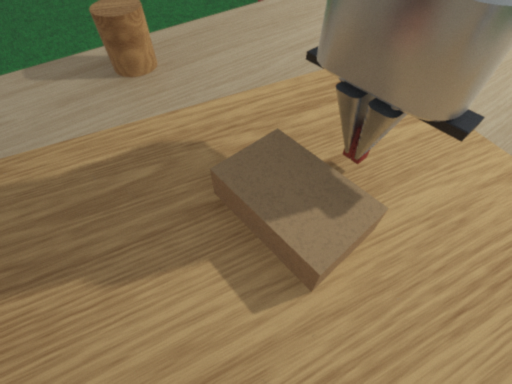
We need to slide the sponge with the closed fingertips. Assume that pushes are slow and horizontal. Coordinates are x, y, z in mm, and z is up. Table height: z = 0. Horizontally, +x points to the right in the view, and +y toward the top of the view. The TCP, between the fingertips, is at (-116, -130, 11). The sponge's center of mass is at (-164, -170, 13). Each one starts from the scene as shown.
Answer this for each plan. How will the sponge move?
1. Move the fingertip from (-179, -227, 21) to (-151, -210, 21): It slides, and turns counterclockwise by about 15° (seen from above).
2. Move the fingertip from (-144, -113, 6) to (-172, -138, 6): It slides, and turns counterclockwise by about 20° (seen from above).
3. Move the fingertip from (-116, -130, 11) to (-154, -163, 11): It slides along with almost no turn.
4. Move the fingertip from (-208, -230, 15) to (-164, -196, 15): It slides, and turns counterclockwise by about 15° (seen from above).
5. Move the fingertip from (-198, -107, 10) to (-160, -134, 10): It slides, and turns clockwise by about 15° (seen from above).
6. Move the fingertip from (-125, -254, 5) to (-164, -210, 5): It slides, and turns clockwise by about 10° (seen from above).
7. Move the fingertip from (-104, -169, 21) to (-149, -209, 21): It slides, and turns clockwise by about 40° (seen from above).
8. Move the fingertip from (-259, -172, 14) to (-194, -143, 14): It slides, and turns clockwise by about 25° (seen from above).
